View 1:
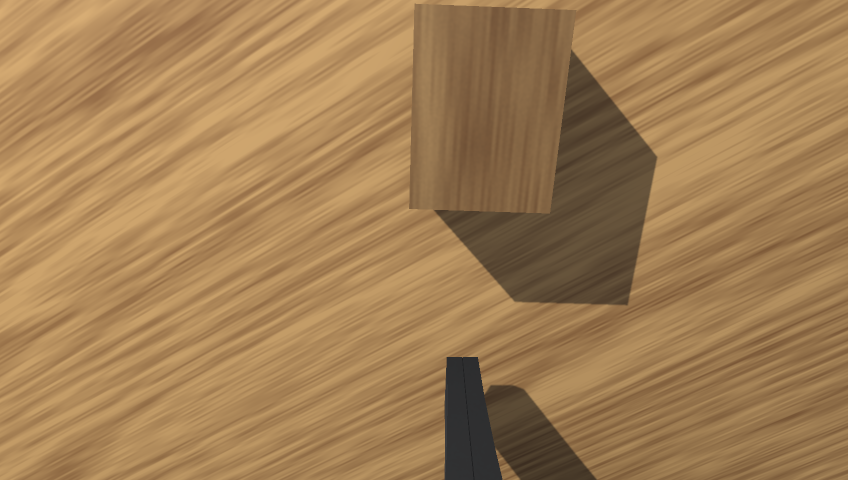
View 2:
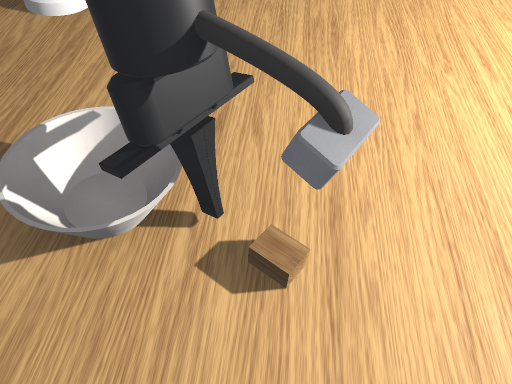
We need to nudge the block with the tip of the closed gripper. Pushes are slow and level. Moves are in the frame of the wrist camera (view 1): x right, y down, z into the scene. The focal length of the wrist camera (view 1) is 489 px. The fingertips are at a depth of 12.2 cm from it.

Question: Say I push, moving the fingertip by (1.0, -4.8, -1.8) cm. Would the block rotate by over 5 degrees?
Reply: Yes
